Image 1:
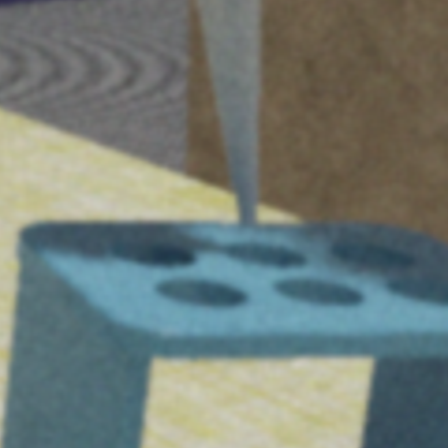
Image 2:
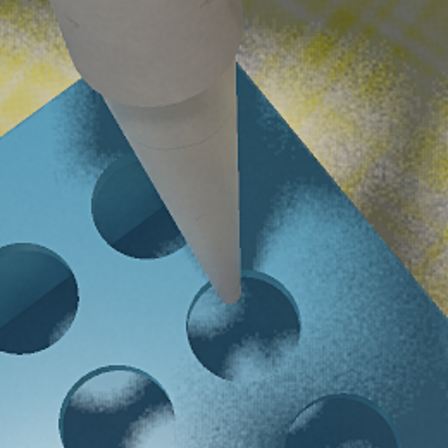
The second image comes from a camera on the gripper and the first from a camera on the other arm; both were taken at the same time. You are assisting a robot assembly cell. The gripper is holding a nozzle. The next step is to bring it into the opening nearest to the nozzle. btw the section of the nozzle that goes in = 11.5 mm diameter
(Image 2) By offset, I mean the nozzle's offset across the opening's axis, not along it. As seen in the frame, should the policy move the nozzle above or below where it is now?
Below

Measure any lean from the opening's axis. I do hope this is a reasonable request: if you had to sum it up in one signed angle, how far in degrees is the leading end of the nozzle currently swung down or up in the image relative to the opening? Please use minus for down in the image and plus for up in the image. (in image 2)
-11°

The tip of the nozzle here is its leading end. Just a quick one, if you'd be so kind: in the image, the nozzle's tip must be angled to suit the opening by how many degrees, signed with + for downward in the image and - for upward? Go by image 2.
-11°

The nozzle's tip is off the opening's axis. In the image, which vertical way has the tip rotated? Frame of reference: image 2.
Down

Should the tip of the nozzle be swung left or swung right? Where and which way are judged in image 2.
It should be swung left.

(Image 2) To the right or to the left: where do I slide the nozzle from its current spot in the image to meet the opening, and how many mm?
To the right, 1.4 mm

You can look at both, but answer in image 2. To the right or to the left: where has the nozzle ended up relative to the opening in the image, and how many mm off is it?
To the left, 1.4 mm
